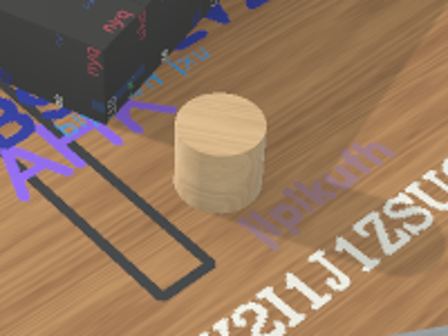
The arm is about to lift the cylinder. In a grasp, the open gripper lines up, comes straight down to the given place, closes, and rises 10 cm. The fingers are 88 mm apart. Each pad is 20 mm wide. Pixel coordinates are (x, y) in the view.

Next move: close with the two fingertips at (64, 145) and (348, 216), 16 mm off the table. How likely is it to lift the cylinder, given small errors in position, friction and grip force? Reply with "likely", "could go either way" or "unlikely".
could go either way
